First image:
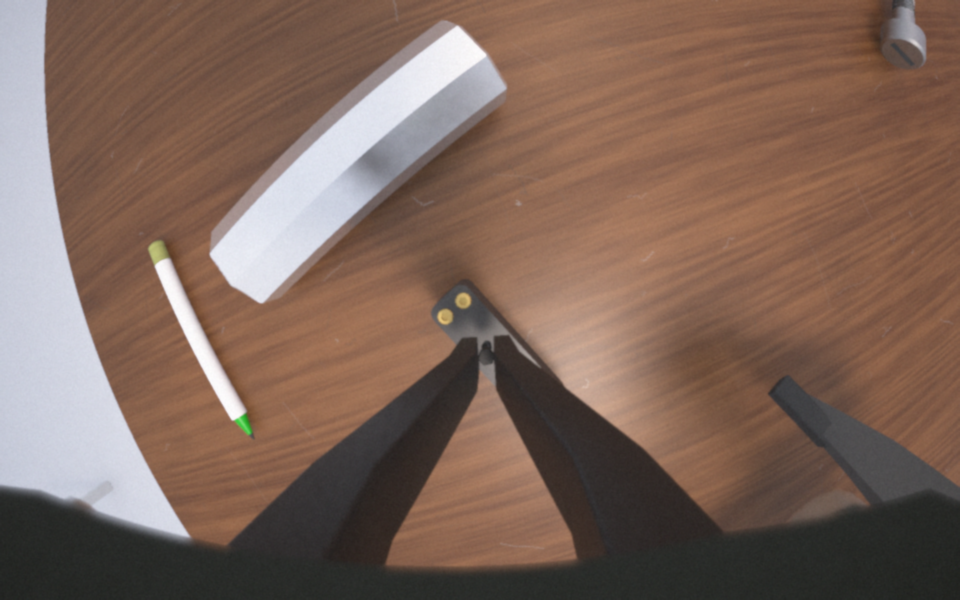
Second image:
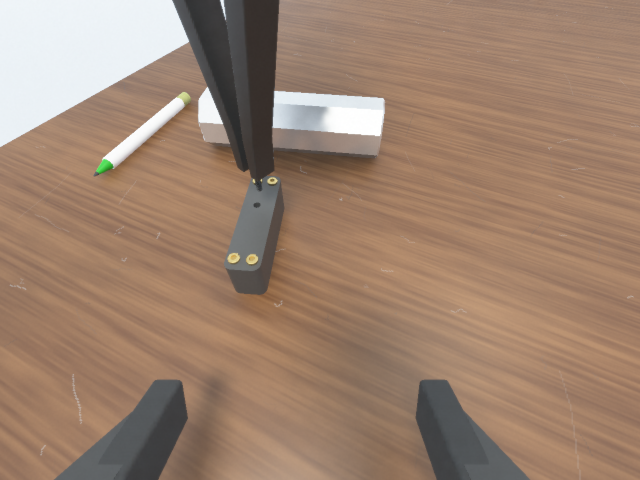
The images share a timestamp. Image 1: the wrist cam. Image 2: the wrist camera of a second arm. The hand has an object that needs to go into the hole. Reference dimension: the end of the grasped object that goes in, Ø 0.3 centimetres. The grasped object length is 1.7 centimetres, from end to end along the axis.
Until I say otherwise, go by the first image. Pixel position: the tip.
(487, 344)
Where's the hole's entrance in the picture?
(486, 347)
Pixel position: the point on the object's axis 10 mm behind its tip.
(486, 352)
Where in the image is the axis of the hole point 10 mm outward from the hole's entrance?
(486, 354)
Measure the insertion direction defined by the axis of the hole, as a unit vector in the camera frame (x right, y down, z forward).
[0.03, -0.14, 0.99]
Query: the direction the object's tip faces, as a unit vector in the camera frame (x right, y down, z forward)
[0.03, -0.14, 0.99]
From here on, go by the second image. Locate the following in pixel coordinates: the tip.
(259, 189)
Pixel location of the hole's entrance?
(256, 205)
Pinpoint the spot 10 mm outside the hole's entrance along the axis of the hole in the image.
(253, 191)
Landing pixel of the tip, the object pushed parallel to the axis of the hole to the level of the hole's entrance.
(262, 202)
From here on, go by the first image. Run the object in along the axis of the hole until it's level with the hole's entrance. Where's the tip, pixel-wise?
(487, 338)
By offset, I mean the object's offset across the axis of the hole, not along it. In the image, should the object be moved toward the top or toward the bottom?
Bottom
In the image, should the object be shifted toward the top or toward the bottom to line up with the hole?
Toward the bottom
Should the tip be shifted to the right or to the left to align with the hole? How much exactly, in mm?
0.3 mm left
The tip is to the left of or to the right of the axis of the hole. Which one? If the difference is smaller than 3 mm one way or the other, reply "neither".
neither
